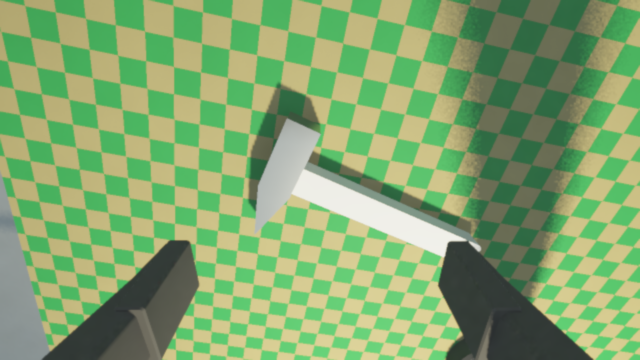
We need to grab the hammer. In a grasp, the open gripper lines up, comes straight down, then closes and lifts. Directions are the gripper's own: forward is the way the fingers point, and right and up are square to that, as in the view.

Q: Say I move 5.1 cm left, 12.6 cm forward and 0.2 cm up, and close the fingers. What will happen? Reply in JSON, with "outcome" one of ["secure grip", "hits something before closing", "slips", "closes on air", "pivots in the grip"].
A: {"outcome": "hits something before closing"}
